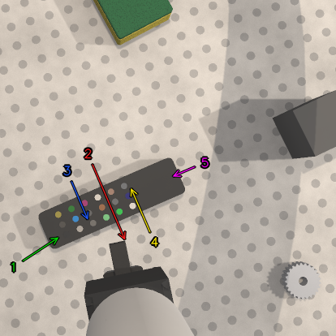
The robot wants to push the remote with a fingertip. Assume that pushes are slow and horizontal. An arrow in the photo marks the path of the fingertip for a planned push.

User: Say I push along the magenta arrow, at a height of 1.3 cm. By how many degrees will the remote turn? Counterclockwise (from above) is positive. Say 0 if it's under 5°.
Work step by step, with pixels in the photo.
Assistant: The push goes from (194, 166) to (173, 176).
In the photo, it goes mostly left.
The center of mass is at (111, 202).
The push's line passes through the center of mass.
Pushing left, through the center of mass, slides it with almost no turn.
Answer: 0
